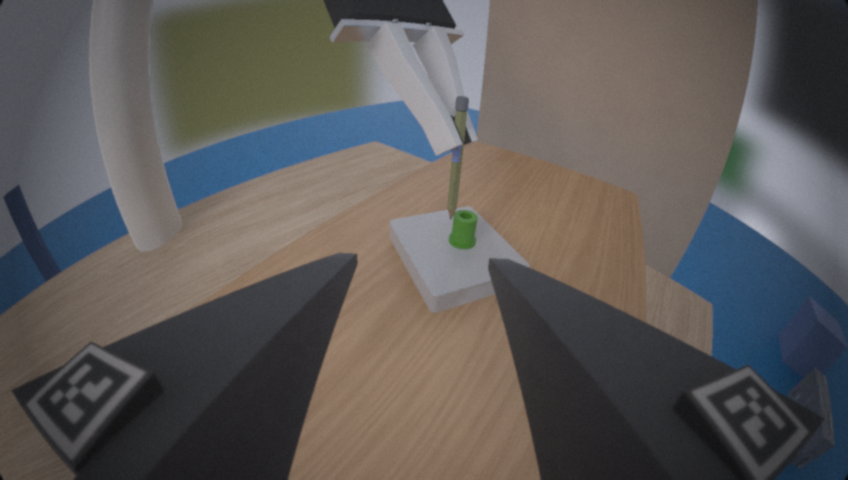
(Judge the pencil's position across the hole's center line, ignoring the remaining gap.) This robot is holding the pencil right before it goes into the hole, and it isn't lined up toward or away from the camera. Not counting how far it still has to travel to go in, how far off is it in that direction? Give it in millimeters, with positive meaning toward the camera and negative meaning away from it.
+9.3 mm
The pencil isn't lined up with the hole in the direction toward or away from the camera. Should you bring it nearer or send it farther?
Farther
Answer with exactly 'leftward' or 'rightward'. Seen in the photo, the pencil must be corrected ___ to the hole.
rightward
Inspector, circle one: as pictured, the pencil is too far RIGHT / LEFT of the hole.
Left
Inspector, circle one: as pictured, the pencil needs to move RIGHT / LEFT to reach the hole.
Right
